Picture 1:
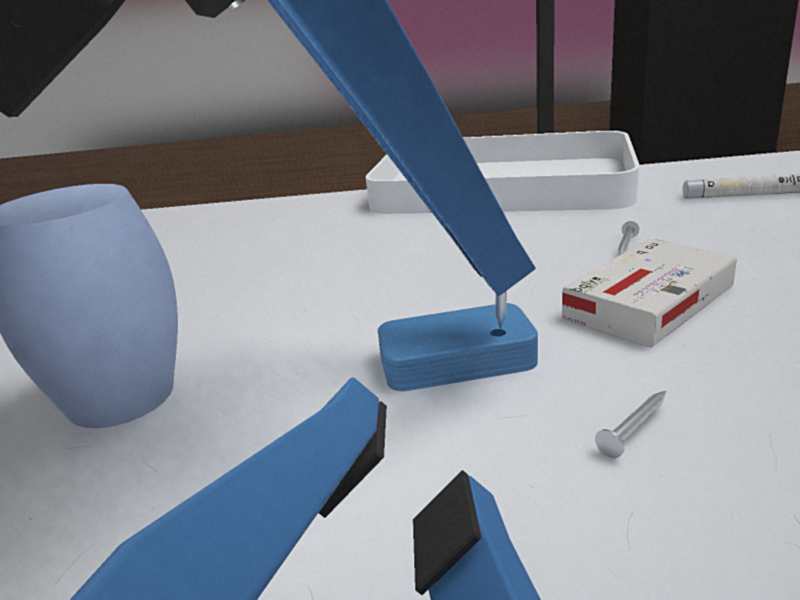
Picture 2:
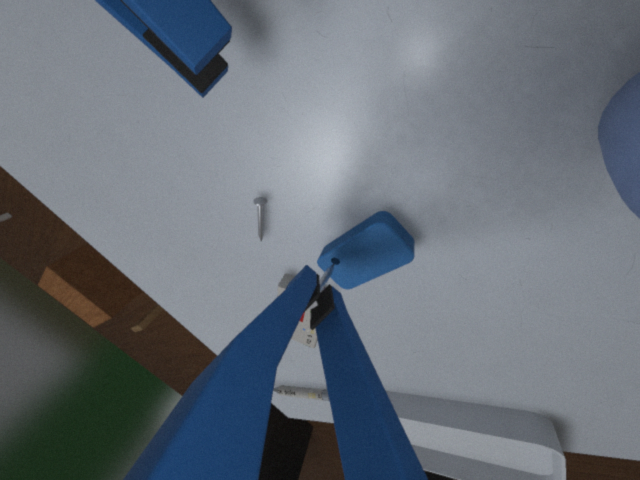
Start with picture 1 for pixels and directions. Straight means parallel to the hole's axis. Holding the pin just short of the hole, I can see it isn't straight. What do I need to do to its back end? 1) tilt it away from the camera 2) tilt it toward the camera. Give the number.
1
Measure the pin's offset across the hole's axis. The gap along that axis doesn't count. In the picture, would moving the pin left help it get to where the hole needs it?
Yes
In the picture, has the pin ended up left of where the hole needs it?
No
